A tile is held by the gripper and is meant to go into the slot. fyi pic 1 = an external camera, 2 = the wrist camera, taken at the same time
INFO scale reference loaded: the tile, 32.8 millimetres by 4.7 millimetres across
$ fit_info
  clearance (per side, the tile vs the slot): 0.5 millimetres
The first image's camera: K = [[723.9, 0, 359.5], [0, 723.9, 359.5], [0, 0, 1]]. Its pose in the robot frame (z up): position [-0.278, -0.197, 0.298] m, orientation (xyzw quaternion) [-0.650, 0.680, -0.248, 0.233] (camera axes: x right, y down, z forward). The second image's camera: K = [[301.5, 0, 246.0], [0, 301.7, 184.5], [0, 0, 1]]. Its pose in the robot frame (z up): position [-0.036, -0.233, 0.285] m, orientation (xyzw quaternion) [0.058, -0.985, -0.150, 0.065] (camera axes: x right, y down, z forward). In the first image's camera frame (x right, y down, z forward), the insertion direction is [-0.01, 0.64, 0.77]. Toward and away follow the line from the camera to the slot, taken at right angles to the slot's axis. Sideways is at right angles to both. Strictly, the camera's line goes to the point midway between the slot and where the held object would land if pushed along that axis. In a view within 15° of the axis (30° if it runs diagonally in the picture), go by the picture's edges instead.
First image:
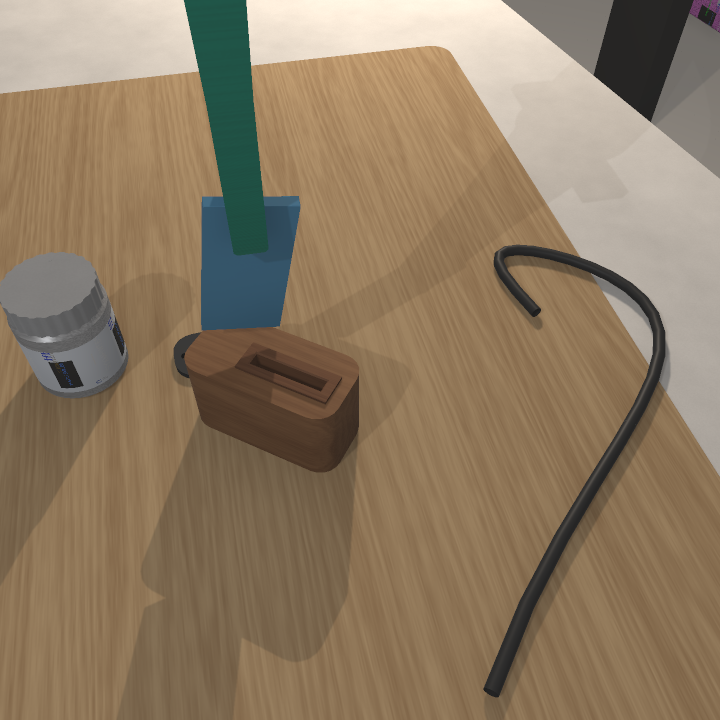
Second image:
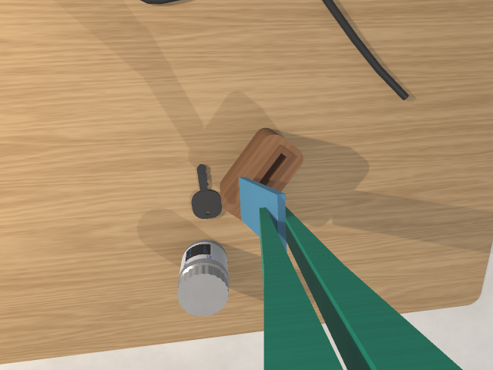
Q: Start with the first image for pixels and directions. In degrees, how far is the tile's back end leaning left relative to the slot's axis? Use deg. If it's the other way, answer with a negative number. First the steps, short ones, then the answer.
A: Tip at (240, 324)
30 mm back along its center line: (244, 281)
If it were straight, that would be at (231, 272)
The difference has a component of 11.7 px right
At about 2.58 px/mm, that's 11.7 / 2.58 = 4.5 mm
Its back end leans asin(4.5 / 30) = 9° that way, so its tip points left
Answer: -9
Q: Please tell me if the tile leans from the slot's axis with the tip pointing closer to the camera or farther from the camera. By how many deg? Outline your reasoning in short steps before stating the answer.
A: Tip at (240, 324)
30 mm back along its center line: (244, 281)
If it were straight, that would be at (231, 272)
The difference has a component of 9.4 px closer to the camera
At about 1.76 px/mm, that's 9.4 / 1.76 = 5.3 mm
Its back end leans asin(5.3 / 30) = 10° that way, so its tip points farther from the camera
Answer: 10 degrees farther
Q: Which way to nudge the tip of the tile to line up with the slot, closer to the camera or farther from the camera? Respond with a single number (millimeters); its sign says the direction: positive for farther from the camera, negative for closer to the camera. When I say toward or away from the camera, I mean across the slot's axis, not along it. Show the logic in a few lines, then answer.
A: The first image: tip at (240, 324), slot at (288, 371)
The second image: tip at (242, 198), slot at (271, 173)
Let g be the gap along the axis, d the offset away from the first image's camera, and s the offset to the right in the first image
s ≈ -16.7 mm
In the first image it looks 22.2 mm out along the axis: 0.63 g + 0.77 d + 0.03 s = 22.2
In the second image it looks 3.4 mm out along the axis: 0.33 g - 0.53 d - 0.78 s = 3.4
Solving: g = 7.9 mm, d = 23.1 mm
Answer: -23.1
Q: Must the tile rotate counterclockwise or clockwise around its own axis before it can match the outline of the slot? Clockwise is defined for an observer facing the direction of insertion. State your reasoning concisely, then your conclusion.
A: Across its tip, its midline runs from (201, 326) to (279, 322)
Matched to the slot, that would run from (207, 306) to (274, 342)
So it's rolled about 37° counterclockwise
Answer: clockwise
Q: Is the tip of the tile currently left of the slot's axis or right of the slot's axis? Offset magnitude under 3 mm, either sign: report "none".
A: left
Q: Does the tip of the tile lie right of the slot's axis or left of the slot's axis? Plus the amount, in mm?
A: 16.7 mm left
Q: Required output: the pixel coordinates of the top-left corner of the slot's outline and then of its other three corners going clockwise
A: (256, 353), (327, 380), (320, 390), (249, 362)
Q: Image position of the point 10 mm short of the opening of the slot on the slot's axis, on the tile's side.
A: (286, 355)
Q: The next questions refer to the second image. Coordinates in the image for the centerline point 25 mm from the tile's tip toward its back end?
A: (252, 205)
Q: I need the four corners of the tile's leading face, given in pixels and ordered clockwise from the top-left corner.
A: (238, 177), (244, 176), (246, 218), (241, 219)
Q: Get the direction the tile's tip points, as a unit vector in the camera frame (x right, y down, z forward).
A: [-0.28, -0.14, 0.95]
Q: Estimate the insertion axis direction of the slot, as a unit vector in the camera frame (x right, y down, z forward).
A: [-0.11, -0.30, 0.95]
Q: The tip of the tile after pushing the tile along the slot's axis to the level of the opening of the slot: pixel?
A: (241, 194)
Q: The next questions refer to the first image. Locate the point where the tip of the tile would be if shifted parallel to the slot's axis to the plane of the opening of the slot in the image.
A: (242, 336)
